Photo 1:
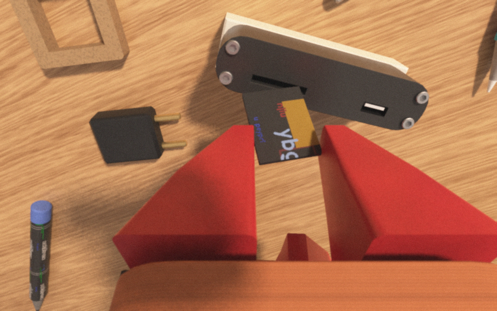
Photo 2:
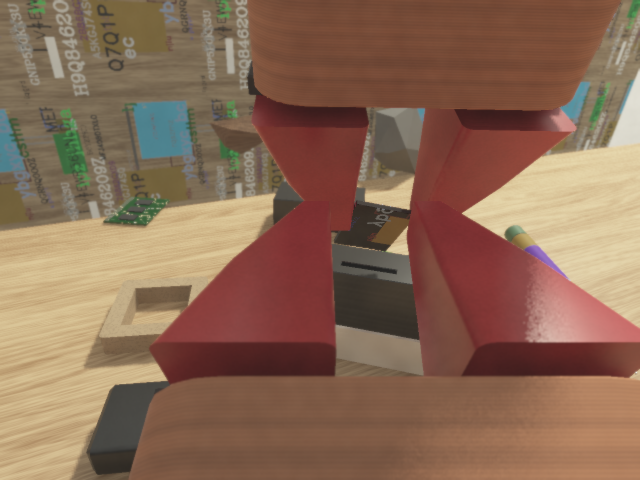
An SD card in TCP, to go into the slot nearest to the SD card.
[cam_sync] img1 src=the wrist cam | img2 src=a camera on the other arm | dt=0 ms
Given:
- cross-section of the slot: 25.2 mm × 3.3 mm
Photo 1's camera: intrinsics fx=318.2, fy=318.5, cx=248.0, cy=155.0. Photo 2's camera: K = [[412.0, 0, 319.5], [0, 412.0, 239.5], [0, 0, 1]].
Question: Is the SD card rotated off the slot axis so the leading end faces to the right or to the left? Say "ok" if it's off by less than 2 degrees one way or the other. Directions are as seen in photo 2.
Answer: Left
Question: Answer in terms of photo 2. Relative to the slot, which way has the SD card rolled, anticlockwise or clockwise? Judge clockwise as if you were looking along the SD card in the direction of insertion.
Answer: Anticlockwise
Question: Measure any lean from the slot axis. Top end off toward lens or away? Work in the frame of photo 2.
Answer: toward
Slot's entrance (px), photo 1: [279, 85]
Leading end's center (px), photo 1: [270, 91]
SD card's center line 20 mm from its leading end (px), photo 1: [283, 131]
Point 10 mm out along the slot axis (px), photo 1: [281, 93]
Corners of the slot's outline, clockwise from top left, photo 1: [252, 74], [307, 88], [304, 95], [250, 82]
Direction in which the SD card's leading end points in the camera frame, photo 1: [-0.21, -0.87, 0.45]
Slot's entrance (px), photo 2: [368, 267]
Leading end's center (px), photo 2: [360, 245]
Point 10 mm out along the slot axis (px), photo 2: [370, 248]
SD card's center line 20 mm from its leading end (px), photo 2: [376, 223]
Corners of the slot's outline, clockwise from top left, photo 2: [341, 261], [396, 269], [396, 273], [340, 265]
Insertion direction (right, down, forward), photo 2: [-0.04, 0.86, 0.50]
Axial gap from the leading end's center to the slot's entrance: 11 mm
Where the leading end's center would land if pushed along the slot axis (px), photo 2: [357, 265]
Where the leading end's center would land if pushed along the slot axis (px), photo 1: [268, 82]
